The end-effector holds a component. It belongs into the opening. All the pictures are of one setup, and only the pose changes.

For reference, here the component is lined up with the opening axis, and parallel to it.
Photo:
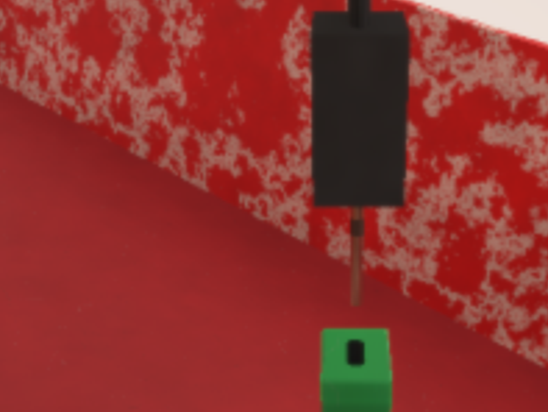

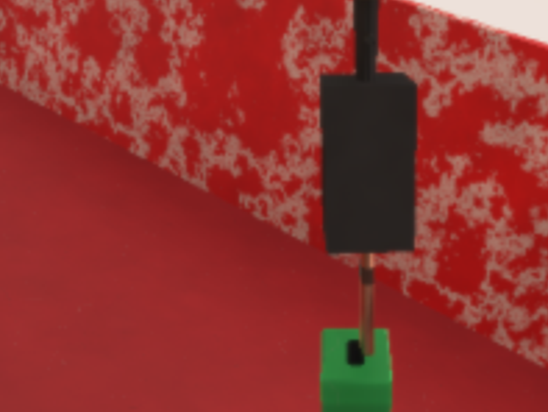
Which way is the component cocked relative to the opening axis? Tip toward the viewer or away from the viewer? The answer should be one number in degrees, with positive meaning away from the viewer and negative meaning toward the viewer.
-8

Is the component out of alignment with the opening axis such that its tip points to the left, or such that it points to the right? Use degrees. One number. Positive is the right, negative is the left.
1

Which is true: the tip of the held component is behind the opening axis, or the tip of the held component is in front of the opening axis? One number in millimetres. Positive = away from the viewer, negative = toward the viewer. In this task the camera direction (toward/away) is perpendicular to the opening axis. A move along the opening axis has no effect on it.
-1

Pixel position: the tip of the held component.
(366, 347)

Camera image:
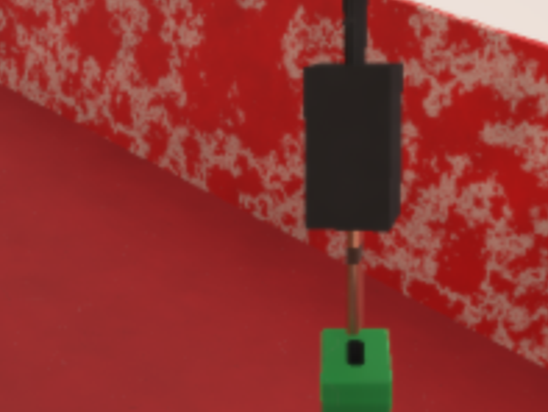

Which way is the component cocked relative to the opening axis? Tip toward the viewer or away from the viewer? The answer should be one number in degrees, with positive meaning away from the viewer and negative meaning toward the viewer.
-12

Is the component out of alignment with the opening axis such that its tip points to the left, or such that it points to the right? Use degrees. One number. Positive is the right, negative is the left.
0

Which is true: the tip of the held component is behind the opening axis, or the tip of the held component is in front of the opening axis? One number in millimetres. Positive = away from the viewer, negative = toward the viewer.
3

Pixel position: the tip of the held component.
(354, 329)

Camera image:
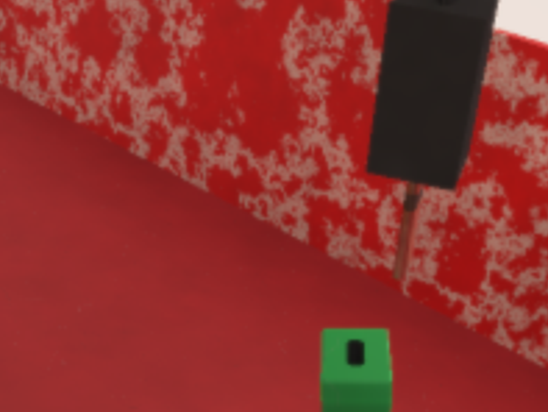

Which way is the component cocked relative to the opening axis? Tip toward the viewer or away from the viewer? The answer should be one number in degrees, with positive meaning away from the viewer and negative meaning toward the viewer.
2

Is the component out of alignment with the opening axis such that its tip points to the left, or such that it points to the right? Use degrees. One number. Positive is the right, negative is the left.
-6

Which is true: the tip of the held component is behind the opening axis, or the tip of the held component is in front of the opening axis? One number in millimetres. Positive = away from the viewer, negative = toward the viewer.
3

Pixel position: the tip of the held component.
(401, 269)

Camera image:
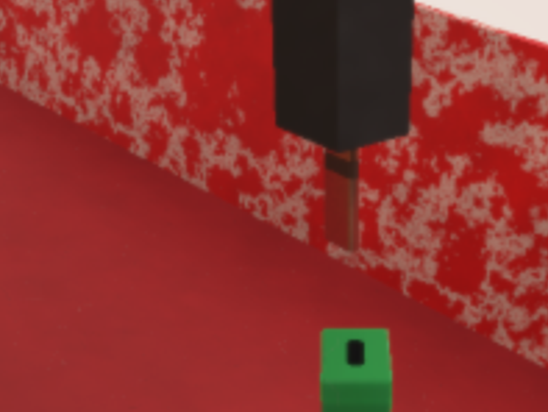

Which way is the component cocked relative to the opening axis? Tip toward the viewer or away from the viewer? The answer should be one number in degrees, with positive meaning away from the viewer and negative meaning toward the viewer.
0

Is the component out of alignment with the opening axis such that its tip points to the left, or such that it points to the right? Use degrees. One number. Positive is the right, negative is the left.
0

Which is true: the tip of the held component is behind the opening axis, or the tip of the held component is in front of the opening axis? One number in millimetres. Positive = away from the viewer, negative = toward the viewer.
1

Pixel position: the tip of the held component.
(341, 244)

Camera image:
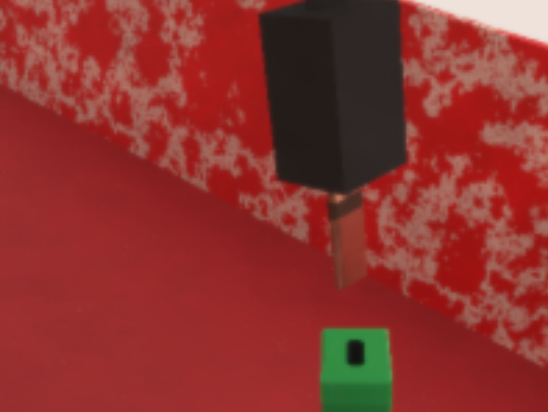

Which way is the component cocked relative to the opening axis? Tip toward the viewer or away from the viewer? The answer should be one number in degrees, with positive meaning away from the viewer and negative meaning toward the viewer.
-1

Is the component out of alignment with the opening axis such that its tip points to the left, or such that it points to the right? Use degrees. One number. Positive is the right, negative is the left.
5

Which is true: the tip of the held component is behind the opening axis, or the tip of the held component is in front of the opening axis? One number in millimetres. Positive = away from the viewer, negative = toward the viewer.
1

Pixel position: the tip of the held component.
(351, 280)
